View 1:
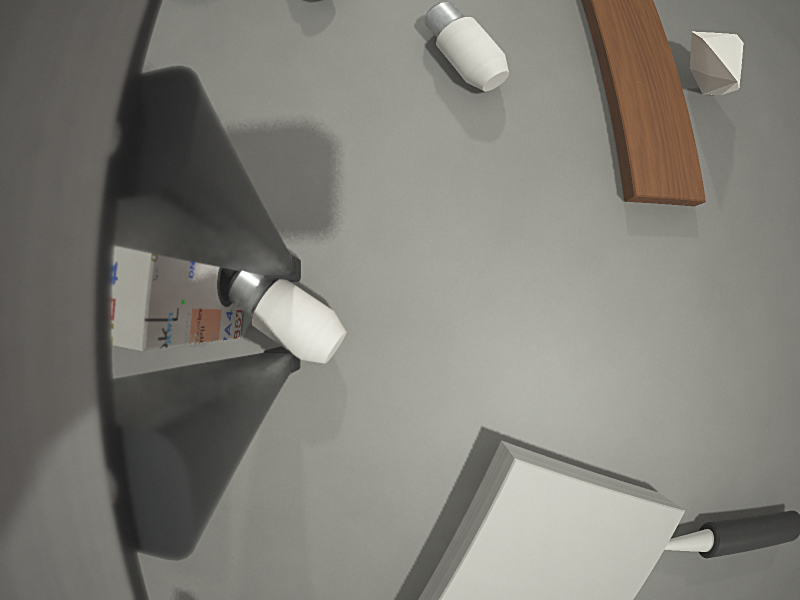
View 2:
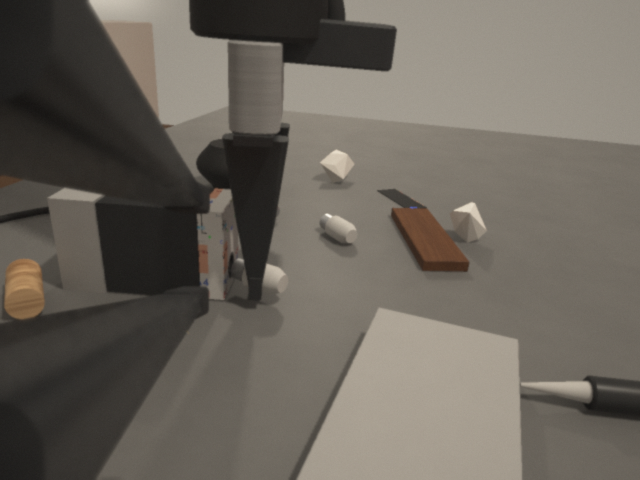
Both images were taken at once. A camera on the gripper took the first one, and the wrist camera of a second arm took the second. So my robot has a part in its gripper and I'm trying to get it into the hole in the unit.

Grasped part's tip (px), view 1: (237, 280)
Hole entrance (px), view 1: (229, 279)
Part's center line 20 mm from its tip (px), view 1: (283, 312)
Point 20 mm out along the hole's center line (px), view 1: (284, 284)
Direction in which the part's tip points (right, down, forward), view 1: [-0.84, -0.54, 0.05]
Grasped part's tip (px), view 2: (234, 267)
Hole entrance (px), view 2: (231, 265)
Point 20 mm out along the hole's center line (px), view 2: (259, 267)
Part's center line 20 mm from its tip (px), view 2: (257, 275)
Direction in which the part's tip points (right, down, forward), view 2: [-0.86, -0.24, 0.45]
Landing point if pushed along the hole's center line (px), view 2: (231, 267)
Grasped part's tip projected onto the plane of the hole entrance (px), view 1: (231, 279)
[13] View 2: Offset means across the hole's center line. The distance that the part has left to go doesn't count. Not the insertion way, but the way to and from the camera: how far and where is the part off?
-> 1.0 mm too far from the camera
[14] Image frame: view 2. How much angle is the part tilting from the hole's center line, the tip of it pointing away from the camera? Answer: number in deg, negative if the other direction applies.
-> 25
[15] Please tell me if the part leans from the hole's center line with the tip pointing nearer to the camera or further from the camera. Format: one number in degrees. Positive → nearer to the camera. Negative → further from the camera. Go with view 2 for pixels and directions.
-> -25
